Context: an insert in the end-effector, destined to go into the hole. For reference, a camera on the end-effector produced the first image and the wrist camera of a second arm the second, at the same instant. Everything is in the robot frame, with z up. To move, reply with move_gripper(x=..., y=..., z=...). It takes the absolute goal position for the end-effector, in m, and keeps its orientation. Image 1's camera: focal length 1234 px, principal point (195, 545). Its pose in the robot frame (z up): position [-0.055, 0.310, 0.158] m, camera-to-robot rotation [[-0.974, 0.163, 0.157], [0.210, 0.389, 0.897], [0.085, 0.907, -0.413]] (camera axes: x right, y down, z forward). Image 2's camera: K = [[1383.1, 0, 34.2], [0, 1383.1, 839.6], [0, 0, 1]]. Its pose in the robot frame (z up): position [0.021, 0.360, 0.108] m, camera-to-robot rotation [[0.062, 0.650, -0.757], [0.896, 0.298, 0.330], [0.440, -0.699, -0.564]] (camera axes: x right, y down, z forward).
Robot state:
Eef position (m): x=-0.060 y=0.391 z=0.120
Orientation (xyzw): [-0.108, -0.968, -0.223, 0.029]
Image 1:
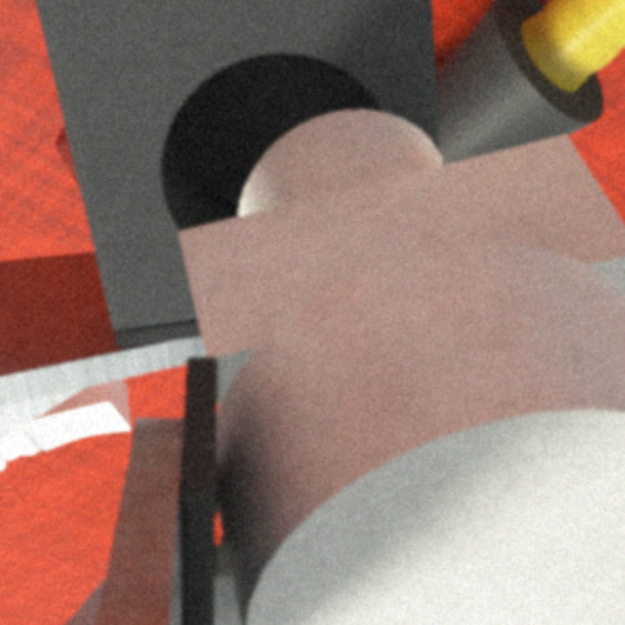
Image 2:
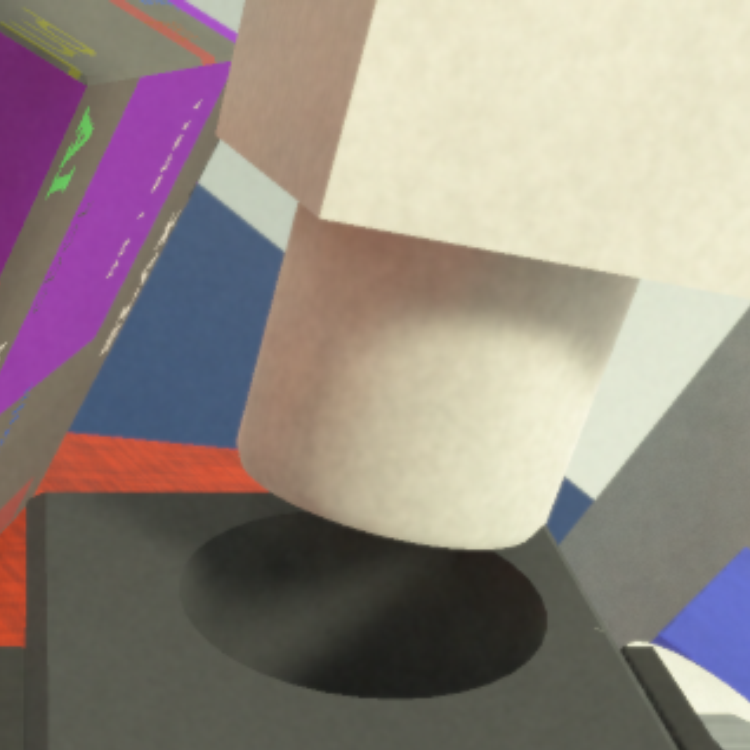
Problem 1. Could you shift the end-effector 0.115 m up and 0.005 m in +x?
move_gripper(x=-0.055, y=0.391, z=0.235)
